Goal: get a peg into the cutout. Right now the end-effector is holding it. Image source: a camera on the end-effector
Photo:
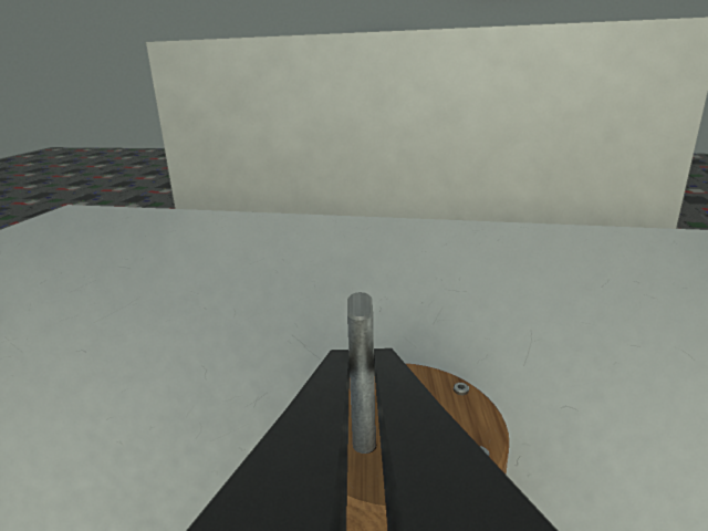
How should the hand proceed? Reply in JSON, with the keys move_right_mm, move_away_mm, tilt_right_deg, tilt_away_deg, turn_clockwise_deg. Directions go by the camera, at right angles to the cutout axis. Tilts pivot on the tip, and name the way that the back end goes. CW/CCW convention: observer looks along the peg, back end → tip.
{"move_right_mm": 0.5, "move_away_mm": 9.6, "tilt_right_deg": 0, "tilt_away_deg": 0, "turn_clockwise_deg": 1}
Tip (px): (363, 436)
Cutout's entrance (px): (365, 434)
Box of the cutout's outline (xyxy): [354, 418, 376, 452]
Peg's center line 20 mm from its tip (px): (362, 384)
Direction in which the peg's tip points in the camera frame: [0.03, 0.92, 0.39]
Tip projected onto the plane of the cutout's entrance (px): (364, 455)
